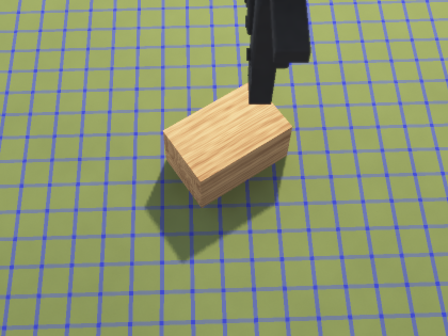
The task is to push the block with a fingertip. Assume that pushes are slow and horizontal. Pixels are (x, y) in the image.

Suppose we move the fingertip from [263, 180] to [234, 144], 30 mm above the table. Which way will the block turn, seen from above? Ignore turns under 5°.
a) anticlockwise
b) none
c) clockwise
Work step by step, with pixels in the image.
In the image, it goes mostly up.
The center of mass is at [227, 143]. Projected to the push's height, it's at [227, 135].
The push's line passes through the center of mass.
Pushing up, through the center of mass, slides it with almost no turn.
Answer: b
